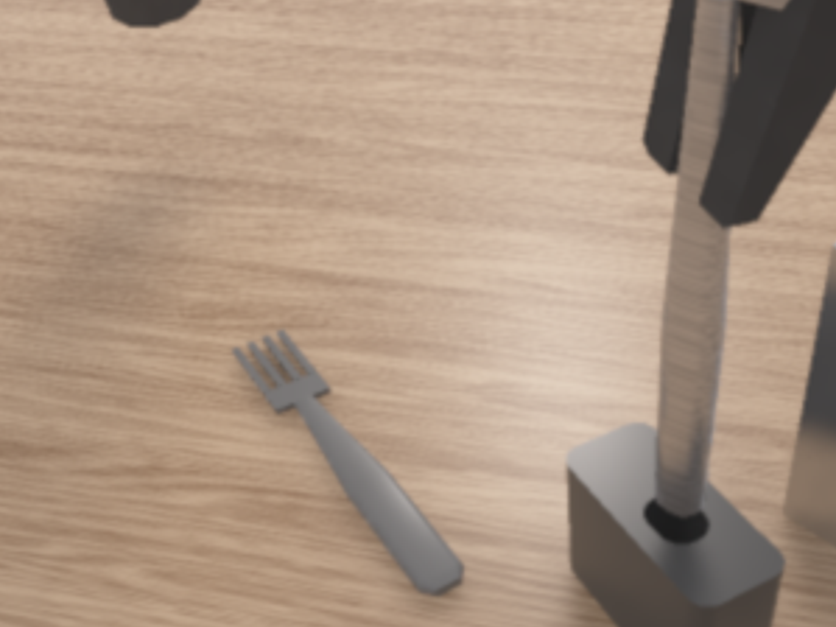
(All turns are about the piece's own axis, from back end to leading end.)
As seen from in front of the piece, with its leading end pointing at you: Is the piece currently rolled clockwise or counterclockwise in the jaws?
clockwise

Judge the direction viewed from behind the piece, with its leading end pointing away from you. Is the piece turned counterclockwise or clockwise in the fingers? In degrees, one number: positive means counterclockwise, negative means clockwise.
29.8

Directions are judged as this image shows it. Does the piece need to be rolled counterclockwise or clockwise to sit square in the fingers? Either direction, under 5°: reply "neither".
clockwise
